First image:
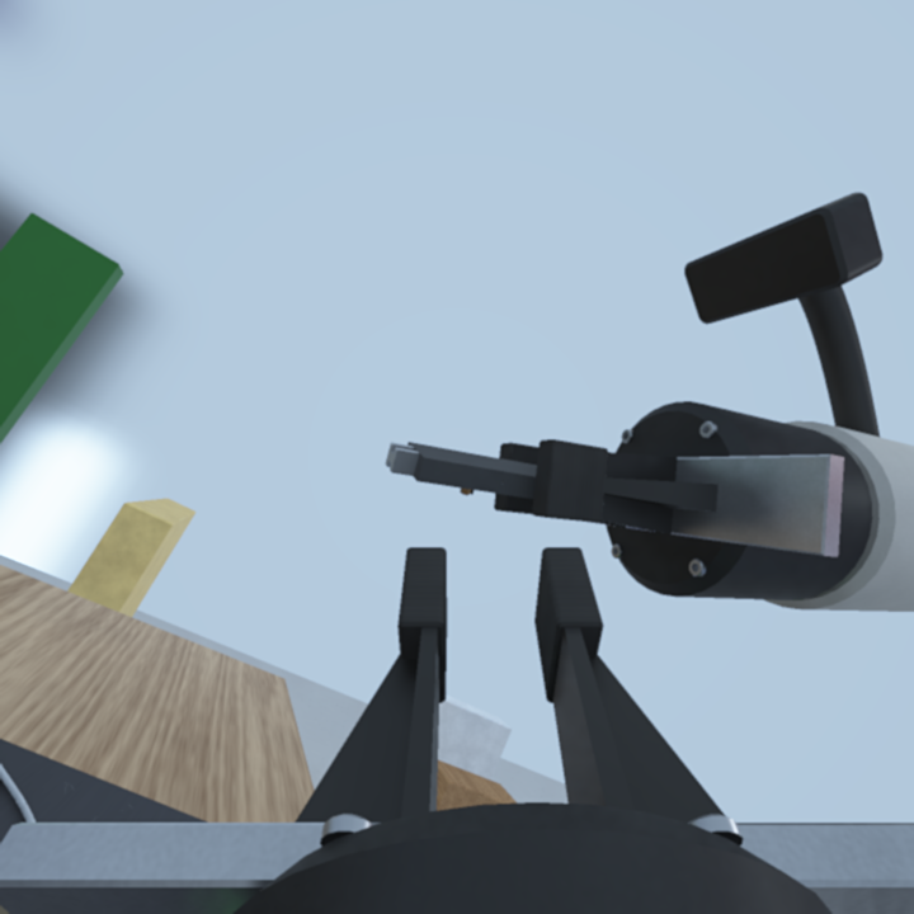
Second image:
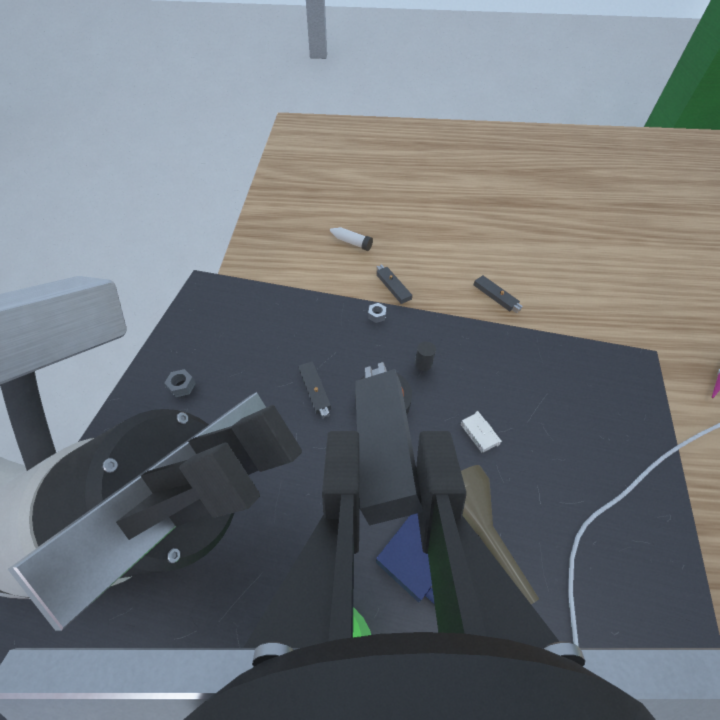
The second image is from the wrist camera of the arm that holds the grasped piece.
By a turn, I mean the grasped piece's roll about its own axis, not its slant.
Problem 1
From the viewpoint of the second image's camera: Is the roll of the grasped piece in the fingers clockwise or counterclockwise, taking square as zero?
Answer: counterclockwise
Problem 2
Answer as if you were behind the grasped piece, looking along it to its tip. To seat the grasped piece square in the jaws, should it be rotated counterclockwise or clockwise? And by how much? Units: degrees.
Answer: clockwise, 20°
